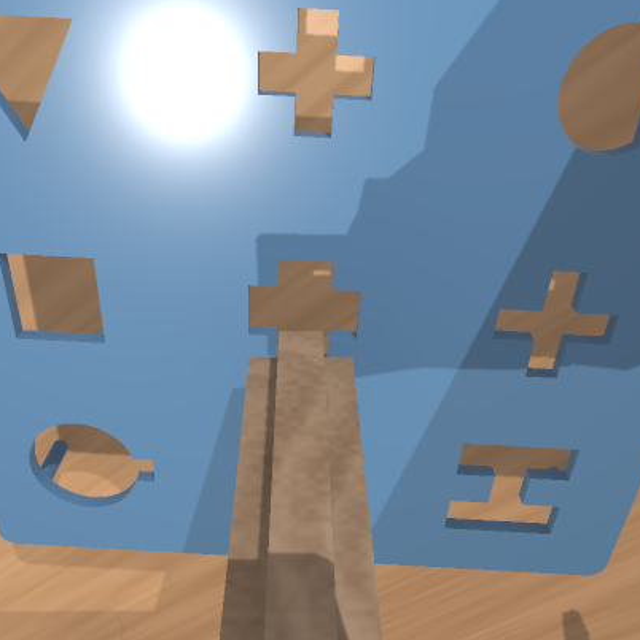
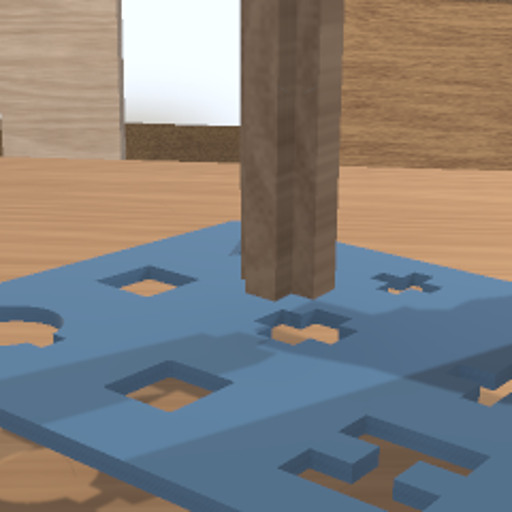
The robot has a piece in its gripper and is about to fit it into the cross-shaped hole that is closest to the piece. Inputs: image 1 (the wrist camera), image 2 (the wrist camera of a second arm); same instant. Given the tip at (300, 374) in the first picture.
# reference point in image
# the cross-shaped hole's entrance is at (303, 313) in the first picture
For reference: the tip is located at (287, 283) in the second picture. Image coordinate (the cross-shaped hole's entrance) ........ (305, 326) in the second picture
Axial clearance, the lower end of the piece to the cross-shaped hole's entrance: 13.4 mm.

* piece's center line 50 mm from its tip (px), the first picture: (300, 550)
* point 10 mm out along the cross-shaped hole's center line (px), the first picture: (302, 334)
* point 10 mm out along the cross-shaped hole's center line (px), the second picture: (306, 289)
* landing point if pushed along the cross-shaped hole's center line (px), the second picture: (286, 334)
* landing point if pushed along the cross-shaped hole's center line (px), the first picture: (303, 345)
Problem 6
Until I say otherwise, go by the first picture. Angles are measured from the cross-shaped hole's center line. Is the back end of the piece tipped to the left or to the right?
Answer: right
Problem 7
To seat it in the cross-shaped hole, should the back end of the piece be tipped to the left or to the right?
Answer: left
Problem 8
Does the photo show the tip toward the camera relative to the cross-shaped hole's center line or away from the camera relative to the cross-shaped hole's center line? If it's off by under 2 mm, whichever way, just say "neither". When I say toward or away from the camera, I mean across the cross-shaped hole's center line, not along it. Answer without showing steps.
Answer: away
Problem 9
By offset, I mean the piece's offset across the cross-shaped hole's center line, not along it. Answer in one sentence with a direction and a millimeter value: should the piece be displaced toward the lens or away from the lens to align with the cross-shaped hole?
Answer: It should be displaced 8.1 mm toward the lens.
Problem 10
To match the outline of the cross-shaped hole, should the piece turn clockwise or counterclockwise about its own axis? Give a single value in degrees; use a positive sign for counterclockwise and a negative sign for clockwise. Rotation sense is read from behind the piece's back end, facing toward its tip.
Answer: -2
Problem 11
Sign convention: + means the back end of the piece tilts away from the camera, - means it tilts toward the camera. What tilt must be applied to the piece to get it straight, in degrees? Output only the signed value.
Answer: -3
